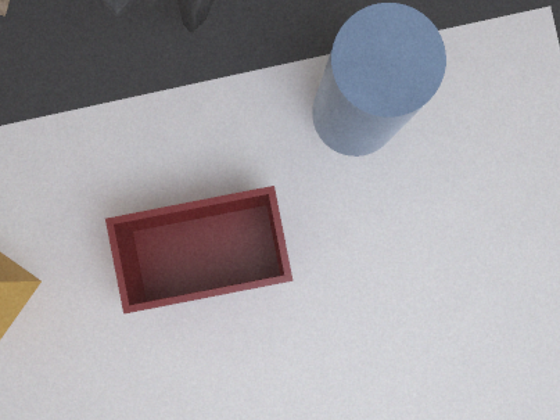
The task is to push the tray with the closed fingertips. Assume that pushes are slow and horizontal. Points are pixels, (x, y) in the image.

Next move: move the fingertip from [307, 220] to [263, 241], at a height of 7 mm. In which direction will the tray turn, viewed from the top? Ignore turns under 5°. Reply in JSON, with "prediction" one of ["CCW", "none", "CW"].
{"prediction": "none"}
